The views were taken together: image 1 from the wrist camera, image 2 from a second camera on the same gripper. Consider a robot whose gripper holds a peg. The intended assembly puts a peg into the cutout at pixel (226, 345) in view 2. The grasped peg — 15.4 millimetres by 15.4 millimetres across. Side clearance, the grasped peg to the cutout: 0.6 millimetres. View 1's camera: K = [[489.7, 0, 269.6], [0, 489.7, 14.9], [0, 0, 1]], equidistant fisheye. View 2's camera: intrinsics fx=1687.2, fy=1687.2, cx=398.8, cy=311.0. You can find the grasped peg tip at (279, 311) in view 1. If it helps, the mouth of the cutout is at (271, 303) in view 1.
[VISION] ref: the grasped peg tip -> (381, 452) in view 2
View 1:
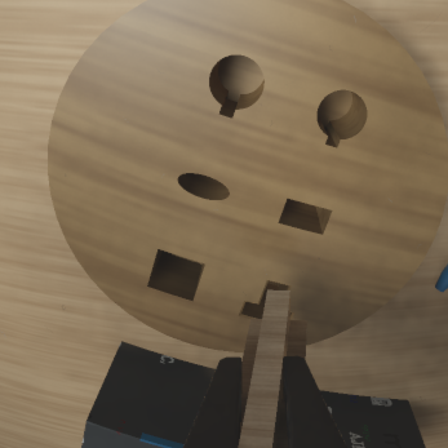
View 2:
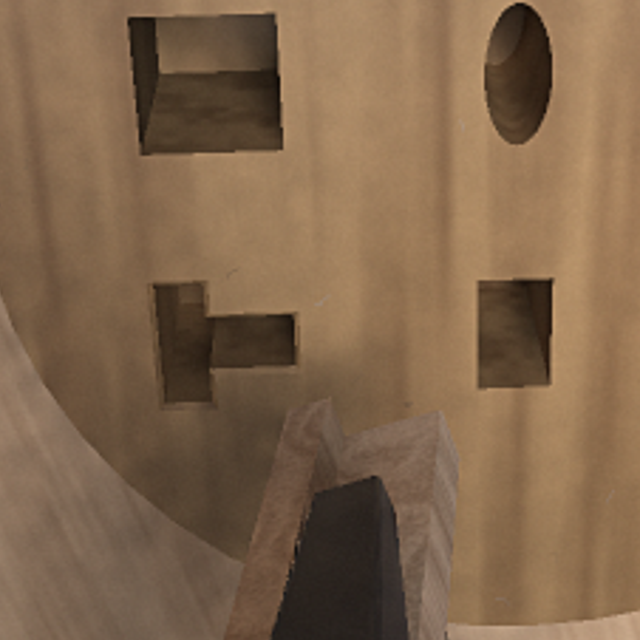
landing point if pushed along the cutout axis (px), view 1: (276, 258)
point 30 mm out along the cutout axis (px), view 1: (271, 357)
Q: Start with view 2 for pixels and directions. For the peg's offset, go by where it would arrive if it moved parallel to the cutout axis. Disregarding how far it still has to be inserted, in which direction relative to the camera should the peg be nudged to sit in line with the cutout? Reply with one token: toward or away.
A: away
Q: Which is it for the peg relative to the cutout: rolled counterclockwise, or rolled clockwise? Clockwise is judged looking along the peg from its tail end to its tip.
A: counterclockwise
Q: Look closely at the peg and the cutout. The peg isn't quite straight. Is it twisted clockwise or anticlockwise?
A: anticlockwise
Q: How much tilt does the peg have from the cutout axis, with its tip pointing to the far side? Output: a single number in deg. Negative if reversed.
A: 3.6
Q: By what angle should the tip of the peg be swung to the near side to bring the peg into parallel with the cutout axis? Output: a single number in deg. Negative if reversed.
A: 3.6
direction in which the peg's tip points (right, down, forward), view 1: [0.10, -0.09, 0.99]
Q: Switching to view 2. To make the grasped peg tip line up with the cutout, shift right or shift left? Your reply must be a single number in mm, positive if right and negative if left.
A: -17.7
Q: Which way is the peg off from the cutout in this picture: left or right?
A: right
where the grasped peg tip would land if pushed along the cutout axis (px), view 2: (372, 312)
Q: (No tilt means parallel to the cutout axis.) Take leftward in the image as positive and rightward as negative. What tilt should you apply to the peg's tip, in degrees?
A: 6.8°
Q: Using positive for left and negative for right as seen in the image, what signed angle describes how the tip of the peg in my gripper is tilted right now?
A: -6.8°
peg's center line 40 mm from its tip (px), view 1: (263, 424)
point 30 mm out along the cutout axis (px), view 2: (214, 482)
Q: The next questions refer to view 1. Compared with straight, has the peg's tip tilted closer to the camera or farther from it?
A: Closer to the camera.
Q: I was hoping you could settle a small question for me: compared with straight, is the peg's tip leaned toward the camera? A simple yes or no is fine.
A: Yes
